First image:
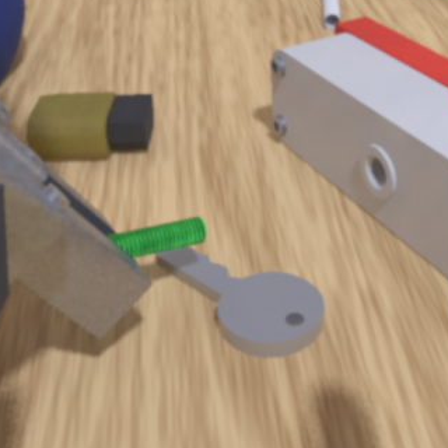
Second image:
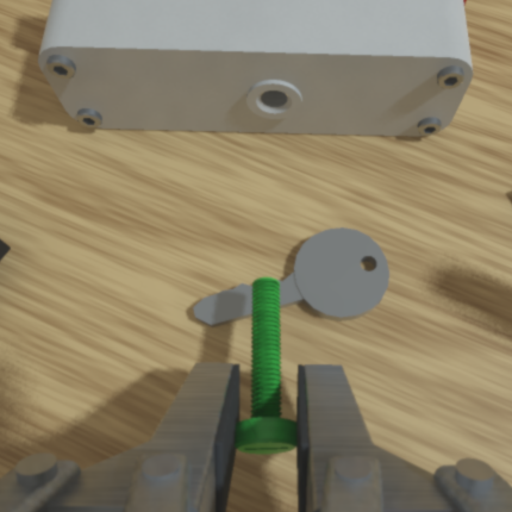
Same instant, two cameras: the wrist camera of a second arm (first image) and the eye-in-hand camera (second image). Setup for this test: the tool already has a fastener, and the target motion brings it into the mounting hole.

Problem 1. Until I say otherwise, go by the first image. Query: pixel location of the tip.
(200, 229)

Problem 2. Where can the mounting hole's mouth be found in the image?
(375, 172)

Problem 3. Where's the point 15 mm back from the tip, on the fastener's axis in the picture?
(137, 243)

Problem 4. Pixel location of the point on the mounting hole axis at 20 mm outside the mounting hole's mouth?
(305, 196)

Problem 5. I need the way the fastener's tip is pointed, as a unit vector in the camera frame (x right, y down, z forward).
[0.83, -0.06, 0.55]

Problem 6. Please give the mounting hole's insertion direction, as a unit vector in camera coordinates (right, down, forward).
[0.86, -0.20, 0.47]

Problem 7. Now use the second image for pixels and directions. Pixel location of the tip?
(266, 283)

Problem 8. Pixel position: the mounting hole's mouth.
(274, 102)

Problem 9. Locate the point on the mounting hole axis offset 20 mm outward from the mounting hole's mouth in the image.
(271, 173)

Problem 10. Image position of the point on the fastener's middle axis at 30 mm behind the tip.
(266, 428)

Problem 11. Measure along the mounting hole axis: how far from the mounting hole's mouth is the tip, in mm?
46.7 mm

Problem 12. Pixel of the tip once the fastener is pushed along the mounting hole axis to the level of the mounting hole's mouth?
(272, 100)

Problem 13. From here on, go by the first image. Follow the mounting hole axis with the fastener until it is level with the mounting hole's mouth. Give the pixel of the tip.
(374, 169)

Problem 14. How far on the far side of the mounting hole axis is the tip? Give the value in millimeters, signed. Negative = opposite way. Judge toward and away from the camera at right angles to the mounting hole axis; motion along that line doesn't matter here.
0.0

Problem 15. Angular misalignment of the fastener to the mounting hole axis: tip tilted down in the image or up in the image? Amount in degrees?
down, 6°

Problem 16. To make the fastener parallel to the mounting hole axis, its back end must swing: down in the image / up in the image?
down

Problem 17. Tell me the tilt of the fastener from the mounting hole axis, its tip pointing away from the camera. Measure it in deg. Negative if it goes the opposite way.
7

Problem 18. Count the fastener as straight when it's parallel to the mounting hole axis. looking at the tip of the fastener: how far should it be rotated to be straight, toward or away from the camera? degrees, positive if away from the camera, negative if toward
-7°

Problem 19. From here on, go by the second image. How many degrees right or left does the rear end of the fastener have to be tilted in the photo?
2° left.

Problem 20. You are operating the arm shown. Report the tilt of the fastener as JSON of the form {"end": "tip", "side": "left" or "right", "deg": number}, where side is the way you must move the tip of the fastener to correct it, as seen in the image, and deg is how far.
{"end": "tip", "side": "right", "deg": 2}
